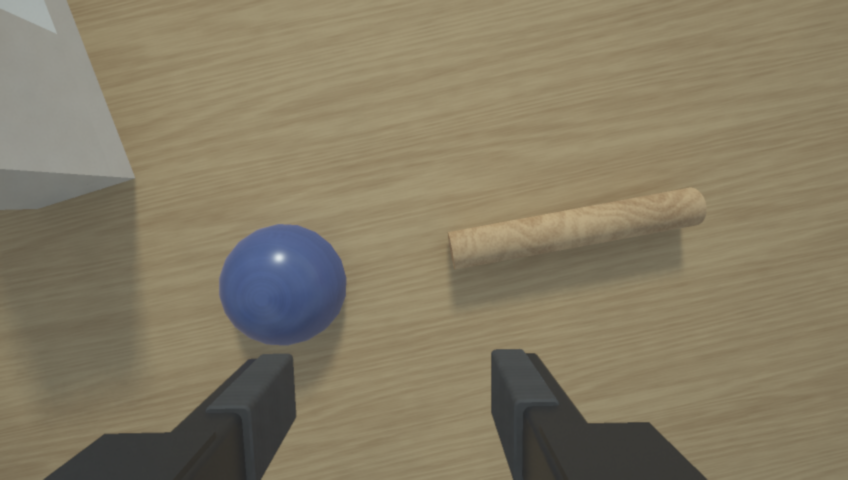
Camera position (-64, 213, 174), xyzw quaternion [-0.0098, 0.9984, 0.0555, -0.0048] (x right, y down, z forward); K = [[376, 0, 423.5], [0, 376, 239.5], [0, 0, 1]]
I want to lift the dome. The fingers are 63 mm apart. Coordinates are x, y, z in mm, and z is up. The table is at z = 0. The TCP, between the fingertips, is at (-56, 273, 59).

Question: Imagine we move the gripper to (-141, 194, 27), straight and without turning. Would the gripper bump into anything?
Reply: No.

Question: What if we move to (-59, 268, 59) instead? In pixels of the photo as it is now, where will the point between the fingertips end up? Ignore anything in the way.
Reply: (400, 368)
